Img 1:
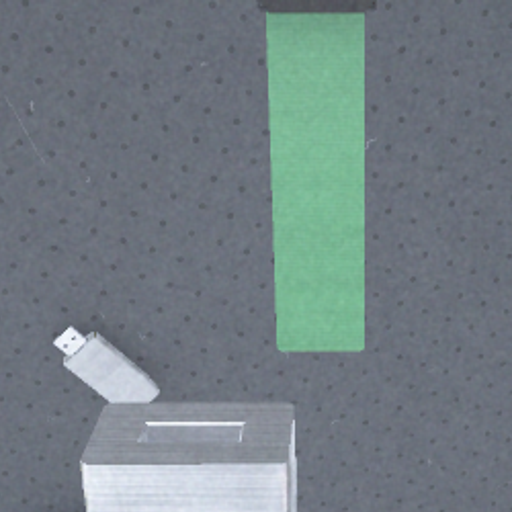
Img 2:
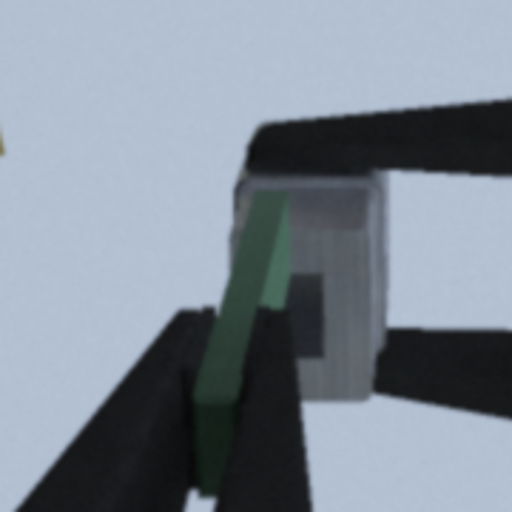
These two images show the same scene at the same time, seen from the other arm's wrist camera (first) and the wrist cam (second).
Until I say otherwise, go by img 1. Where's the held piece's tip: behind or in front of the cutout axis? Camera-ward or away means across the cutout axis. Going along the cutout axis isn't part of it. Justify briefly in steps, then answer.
Img 1: leading end at (321, 346), cutout at (192, 431)
Img 2: leading end at (273, 230), cutout at (301, 317)
Let g be the gap along the axis, d the offset away from img 1's camera, and s the offset to the right in img 1
s ≈ 18.2 mm
In img 1 it looks 10.4 mm out along the axis: 0.91 g + 0.41 d - 0.02 s = 10.4
In img 2 it looks -5.9 mm across the axis (right is positive): -0.96 d - 0.27 s = -5.9
Solving: g = 11.4 mm, d = 1.0 mm
Answer: Behind

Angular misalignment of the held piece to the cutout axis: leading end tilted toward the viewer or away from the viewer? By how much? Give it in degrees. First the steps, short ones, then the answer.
If it were straight, the held piece would be seen about 69° from end-on
It's seen about 69° from end-on
Its back end leans 69 - 69 = 0°
Answer: 0°

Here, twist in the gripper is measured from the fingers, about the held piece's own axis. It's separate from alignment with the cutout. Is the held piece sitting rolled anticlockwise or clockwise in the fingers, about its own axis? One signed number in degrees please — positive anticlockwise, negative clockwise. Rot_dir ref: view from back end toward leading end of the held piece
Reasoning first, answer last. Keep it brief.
Across its leading end, its midline runs from (282, 347) to (359, 346)
Square in the fingers, that would run from (282, 347) to (359, 346)
So it's rolled about 0°
Answer: 0

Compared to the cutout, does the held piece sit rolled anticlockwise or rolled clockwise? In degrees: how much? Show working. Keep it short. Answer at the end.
Across its leading end, its midline runs from (282, 347) to (359, 346)
Matched to the cutout, that would run from (282, 347) to (359, 346)
So it's rolled about 0°
Answer: 0°
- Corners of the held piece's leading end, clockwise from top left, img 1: (282, 342), (359, 342), (359, 351), (281, 351)
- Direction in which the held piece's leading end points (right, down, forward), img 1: [0.00, 0.89, 0.46]
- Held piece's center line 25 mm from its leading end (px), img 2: (255, 301)
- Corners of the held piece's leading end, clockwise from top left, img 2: (259, 193), (284, 193), (286, 266), (262, 266)
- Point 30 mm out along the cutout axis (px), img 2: (284, 409)
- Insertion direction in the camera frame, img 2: [-0.02, -0.36, 0.93]
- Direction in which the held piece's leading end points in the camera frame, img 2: [-0.02, -0.36, 0.93]
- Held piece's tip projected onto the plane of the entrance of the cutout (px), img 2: (280, 202)
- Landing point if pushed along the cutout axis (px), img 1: (322, 423)
